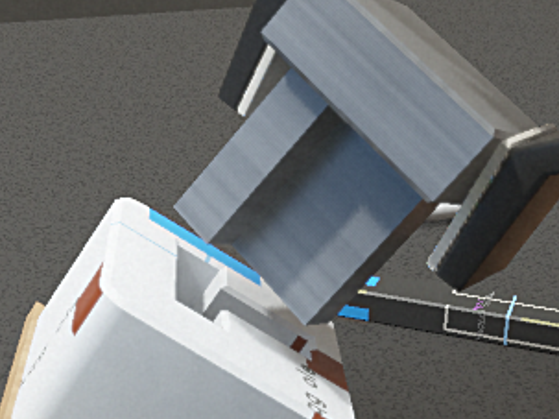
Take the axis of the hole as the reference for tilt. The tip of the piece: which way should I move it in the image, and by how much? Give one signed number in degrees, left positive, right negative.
-6°
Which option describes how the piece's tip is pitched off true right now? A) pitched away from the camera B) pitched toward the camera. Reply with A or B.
A
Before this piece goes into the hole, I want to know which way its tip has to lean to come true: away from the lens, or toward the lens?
Toward the lens
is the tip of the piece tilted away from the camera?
yes
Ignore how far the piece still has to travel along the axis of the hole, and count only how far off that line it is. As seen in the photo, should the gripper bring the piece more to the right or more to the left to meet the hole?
It should bring it more to the right.
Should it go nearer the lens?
No
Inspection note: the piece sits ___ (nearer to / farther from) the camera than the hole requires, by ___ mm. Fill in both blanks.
Nearer to, 5 mm
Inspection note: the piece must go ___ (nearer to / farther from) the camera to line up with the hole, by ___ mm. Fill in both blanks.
Farther from, 5 mm
